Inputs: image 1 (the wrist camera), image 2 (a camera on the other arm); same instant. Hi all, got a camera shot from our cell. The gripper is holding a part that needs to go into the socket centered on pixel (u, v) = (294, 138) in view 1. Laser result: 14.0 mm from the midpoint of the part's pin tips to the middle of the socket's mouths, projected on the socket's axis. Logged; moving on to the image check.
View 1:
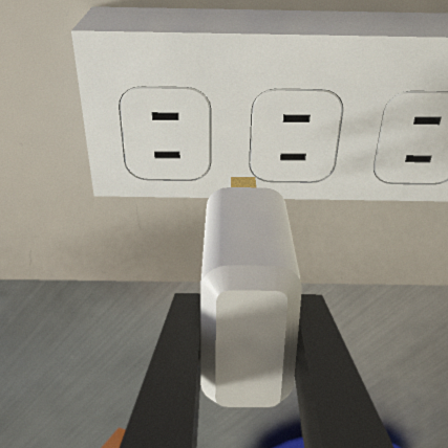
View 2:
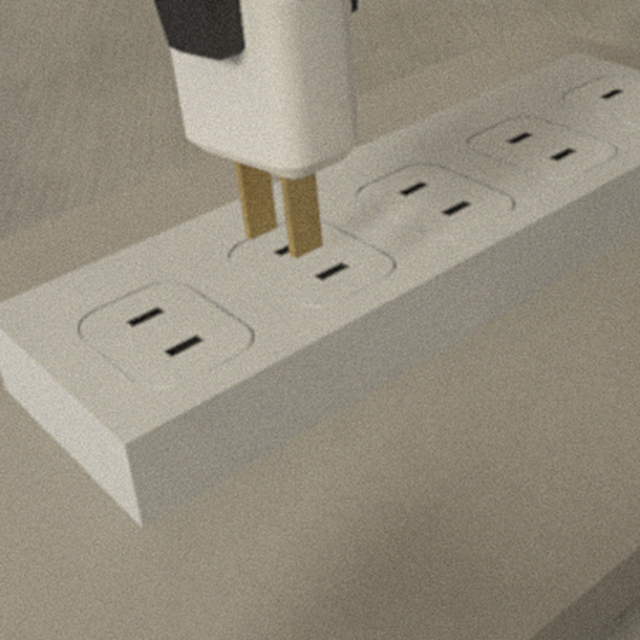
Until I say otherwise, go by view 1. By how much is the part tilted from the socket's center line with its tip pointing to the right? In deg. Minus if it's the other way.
-1

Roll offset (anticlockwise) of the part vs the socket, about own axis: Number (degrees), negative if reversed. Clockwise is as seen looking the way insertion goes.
0

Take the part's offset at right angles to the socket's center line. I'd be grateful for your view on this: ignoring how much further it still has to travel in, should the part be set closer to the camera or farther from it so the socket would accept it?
closer

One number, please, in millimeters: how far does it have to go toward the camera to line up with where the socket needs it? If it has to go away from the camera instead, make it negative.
+8.0 mm

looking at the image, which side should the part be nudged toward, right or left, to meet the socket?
right

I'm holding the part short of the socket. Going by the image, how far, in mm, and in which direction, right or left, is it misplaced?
15.9 mm, left

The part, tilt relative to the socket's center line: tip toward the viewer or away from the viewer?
away

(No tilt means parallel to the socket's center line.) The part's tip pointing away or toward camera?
away

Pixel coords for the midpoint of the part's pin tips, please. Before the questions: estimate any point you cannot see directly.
(242, 199)

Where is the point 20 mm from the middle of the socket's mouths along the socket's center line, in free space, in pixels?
(304, 183)

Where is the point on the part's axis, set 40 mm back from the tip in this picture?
(248, 325)

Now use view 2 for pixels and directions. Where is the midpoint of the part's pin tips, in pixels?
(284, 243)

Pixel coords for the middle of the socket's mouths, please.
(310, 259)

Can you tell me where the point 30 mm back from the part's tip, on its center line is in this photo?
(261, 71)

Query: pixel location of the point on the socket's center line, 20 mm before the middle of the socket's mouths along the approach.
(307, 167)

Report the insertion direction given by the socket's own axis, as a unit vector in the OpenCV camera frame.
[0.07, 0.76, 0.65]

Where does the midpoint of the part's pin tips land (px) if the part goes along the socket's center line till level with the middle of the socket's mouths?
(287, 308)

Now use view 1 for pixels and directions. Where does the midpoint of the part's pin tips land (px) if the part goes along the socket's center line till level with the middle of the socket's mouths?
(241, 167)

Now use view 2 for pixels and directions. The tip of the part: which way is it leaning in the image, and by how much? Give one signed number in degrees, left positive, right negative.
-4°

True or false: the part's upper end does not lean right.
true
